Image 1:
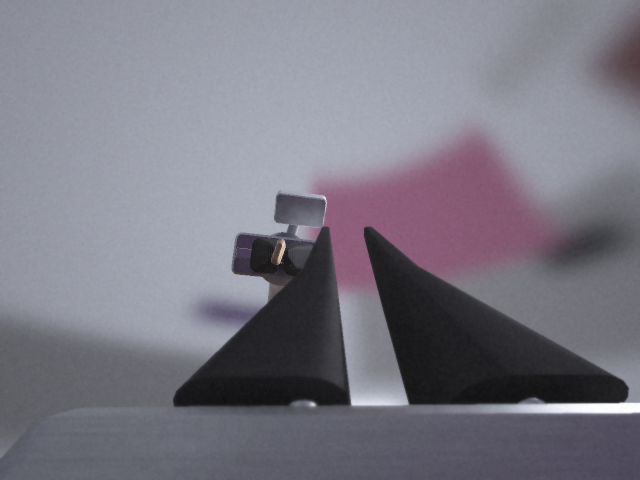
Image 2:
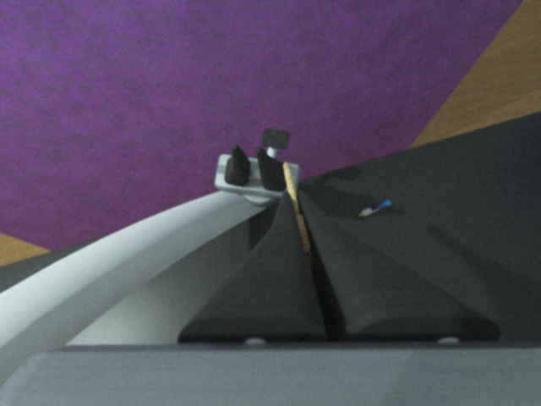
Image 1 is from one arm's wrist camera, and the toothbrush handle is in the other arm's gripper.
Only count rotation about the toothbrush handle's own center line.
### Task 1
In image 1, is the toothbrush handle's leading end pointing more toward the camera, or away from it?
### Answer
toward

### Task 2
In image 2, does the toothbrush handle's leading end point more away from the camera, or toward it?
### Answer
away

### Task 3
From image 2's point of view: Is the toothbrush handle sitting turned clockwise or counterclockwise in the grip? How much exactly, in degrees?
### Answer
counterclockwise, 13 deg
